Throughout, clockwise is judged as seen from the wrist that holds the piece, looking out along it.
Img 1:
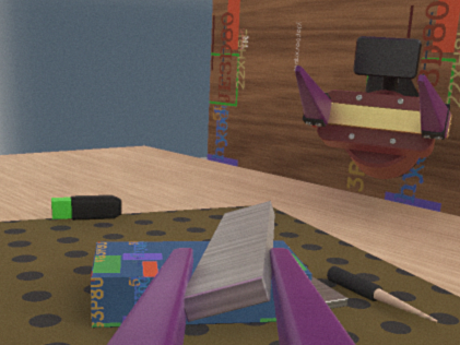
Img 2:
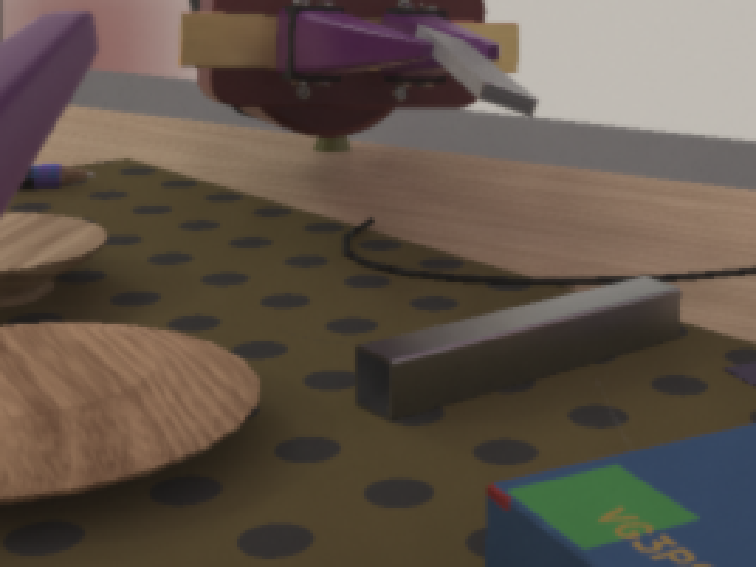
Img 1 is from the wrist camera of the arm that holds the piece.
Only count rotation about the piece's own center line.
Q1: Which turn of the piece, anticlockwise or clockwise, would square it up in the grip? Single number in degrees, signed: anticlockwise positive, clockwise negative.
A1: -16.7

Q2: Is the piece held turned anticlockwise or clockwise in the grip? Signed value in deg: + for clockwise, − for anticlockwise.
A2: -16.7

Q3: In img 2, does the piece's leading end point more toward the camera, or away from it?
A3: toward
